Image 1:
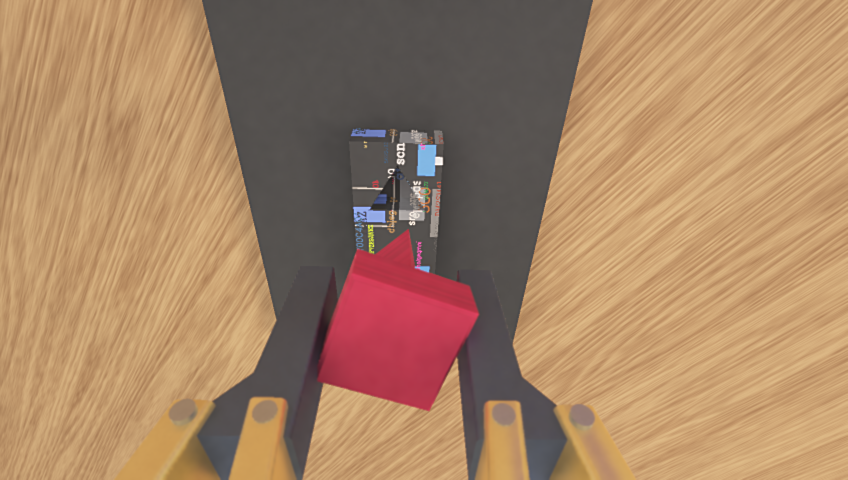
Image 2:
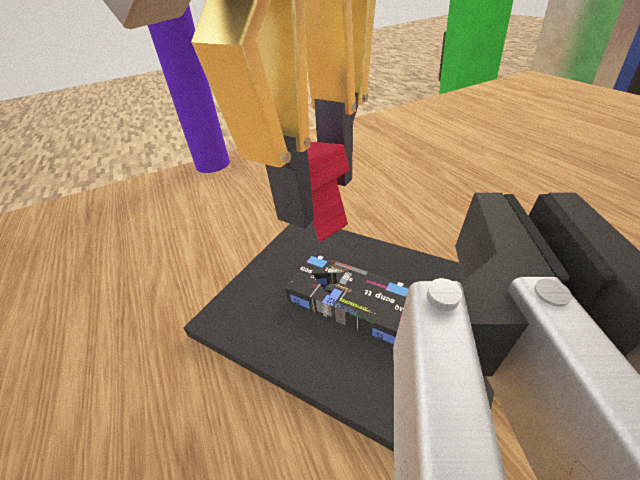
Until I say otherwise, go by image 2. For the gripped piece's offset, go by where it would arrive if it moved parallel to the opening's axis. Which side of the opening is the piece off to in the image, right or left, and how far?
Right, 2.4 mm

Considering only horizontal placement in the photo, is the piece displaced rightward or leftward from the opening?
It's displaced rightward.

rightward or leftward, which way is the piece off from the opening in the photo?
rightward

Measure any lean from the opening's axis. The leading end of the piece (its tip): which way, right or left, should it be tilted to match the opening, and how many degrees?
Left, 10°

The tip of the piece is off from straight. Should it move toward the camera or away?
away

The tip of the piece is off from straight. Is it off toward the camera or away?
toward

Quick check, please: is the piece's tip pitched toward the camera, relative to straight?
Yes

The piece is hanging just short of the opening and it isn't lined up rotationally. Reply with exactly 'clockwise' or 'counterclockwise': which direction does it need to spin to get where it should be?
counterclockwise

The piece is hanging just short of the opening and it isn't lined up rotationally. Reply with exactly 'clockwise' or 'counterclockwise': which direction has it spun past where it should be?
clockwise

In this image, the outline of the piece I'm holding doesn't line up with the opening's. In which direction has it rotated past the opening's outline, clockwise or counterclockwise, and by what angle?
Clockwise, 20°.
